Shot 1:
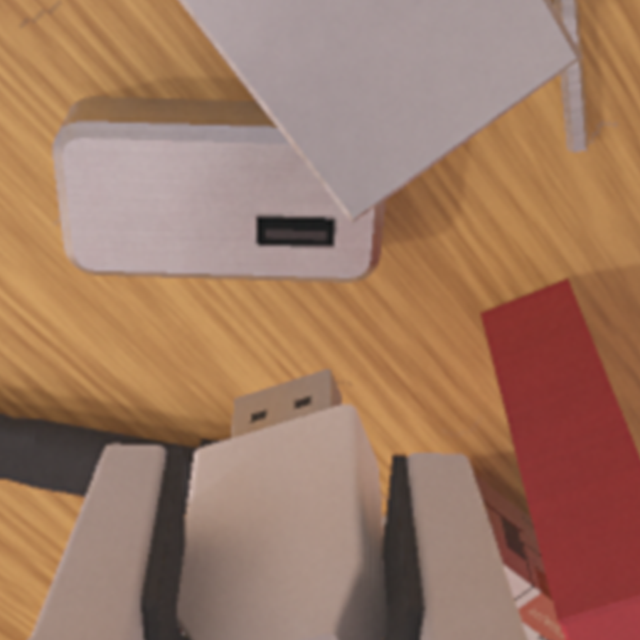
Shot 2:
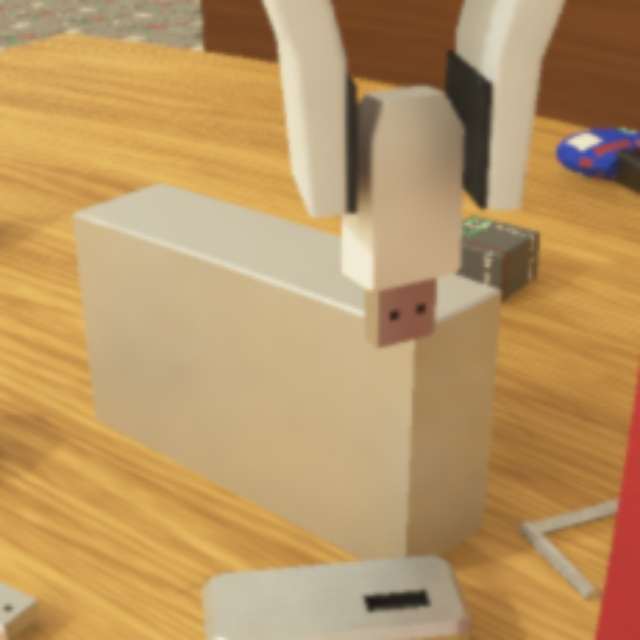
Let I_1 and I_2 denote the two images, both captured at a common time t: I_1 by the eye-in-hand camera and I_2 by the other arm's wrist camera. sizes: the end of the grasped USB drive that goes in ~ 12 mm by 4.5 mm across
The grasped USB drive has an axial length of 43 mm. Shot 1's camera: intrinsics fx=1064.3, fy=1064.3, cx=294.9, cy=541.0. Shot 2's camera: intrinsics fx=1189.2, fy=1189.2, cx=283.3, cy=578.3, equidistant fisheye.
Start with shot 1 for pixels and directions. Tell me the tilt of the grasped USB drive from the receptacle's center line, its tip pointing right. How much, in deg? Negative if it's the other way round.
0
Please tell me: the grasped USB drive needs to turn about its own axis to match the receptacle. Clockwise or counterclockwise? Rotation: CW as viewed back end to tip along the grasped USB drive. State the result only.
Clockwise
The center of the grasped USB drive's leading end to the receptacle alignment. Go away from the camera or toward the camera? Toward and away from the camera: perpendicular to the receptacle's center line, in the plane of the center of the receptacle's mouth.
Away
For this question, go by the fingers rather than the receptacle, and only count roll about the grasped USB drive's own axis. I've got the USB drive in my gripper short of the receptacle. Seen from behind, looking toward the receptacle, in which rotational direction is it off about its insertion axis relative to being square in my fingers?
Counter-clockwise
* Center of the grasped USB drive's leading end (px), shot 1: [288, 397]
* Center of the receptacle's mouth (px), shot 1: [295, 231]
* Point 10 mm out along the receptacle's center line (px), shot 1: [295, 259]
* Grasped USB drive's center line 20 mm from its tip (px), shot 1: [285, 504]
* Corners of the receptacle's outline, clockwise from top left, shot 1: [256, 215], [336, 217], [334, 247], [255, 245]
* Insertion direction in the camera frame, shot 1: [0.01, -0.65, 0.76]
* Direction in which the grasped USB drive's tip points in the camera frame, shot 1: [0.01, -0.65, 0.76]
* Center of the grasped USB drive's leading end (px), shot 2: [399, 337]
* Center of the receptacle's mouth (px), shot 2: [397, 601]
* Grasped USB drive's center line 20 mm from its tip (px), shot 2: [402, 228]
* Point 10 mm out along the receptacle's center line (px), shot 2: [399, 559]
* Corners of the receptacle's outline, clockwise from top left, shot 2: [363, 596], [426, 590], [431, 606], [367, 612]
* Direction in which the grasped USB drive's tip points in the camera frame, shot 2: [0.02, 0.79, 0.61]
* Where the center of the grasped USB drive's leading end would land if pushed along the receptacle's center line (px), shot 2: [391, 588]
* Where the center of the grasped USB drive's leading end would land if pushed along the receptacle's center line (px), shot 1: [293, 206]
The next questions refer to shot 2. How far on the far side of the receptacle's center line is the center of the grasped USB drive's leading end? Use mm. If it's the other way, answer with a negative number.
4
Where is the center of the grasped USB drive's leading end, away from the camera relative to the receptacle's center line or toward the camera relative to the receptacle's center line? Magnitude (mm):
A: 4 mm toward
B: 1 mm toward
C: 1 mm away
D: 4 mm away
D
